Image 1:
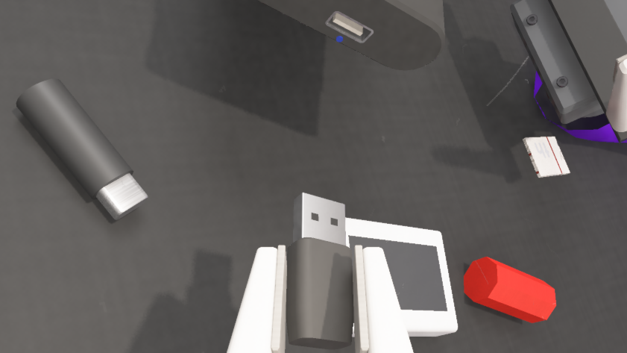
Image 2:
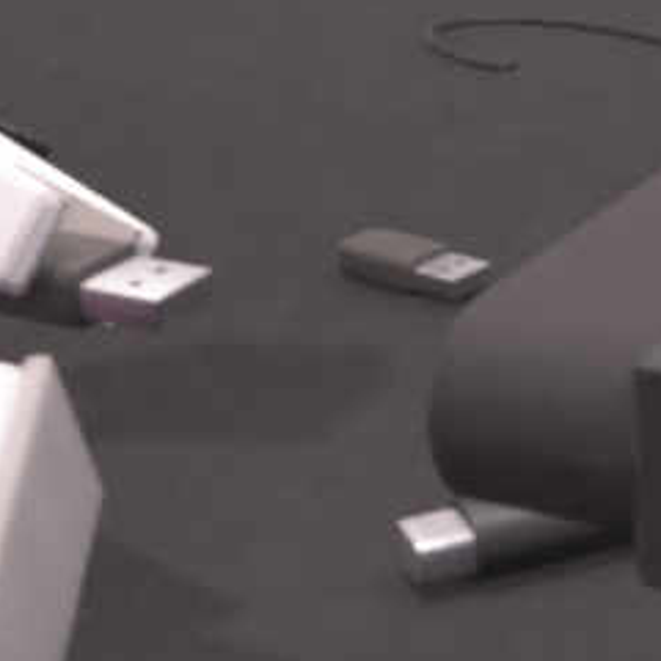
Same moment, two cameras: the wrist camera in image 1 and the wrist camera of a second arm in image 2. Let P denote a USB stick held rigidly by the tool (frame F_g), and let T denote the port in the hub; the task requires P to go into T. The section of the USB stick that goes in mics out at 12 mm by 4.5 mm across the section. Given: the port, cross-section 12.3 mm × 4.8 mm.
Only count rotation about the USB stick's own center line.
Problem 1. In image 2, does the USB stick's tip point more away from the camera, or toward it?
toward

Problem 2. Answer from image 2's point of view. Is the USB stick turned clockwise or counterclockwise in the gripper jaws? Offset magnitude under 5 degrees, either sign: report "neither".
counterclockwise

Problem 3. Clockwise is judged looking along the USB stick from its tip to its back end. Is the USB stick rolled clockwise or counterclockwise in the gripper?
counterclockwise

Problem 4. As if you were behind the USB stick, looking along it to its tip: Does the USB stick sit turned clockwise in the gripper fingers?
yes

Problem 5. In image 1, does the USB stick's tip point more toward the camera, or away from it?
away
